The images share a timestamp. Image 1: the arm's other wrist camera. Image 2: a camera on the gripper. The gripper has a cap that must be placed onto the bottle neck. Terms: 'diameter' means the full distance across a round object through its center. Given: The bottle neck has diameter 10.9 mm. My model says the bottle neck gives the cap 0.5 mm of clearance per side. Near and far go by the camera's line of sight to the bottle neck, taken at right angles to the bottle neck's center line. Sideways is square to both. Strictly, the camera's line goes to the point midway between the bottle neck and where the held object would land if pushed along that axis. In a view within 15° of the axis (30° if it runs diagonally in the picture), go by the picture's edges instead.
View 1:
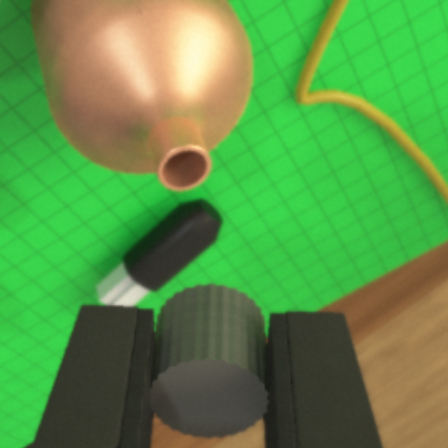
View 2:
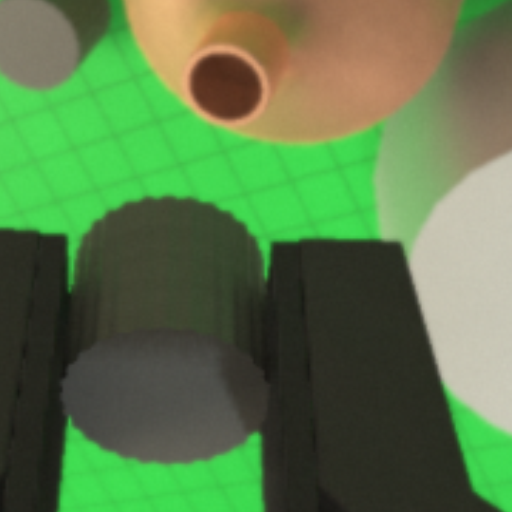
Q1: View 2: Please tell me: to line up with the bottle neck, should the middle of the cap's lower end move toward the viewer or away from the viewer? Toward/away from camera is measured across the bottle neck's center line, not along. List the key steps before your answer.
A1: View 2: leading end at [169, 266], bottle neck at [225, 86]
View 1: leading end at [210, 325], bottle neck at [184, 169]
Let g be the gap along the axis, d the offset away from view 2's camera, and s the offset to the right in view 2
s ≈ 4.2 mm
In view 2 it looks 16.7 mm out along the axis: 0.51 g + 0.86 d - 0.02 s = 16.7
In view 1 it looks 24.4 mm out along the axis: 0.66 g - 0.59 d - 0.48 s = 24.4
Solving: g = 37.6 mm, d = -2.8 mm
Final answer: away
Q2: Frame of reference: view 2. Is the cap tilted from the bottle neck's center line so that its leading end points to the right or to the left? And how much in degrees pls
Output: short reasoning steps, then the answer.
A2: Leading end at [169, 266]
10 mm back along its center line: [166, 347]
If it were straight, that would be at [133, 331]
The difference has a component of 36.6 px to the right
At about 11.68 px/mm, that's 36.6 / 11.68 = 3.1 mm
Its rear end leans asin(3.1 / 10) = 18° that way, so its leading end points to the left
Final answer: left, 18 degrees
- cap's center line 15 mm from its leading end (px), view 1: [208, 396]
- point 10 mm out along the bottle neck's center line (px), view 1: [197, 202]
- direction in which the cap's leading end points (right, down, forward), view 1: [0.05, -0.66, 0.75]
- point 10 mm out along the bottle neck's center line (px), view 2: [201, 126]
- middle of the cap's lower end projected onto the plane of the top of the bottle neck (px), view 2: [268, 85]
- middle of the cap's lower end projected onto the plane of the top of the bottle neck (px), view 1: [159, 178]
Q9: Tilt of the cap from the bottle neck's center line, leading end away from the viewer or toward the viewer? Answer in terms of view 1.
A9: away
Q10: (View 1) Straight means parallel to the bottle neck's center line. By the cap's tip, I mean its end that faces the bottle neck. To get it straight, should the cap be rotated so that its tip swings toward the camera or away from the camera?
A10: Toward the camera
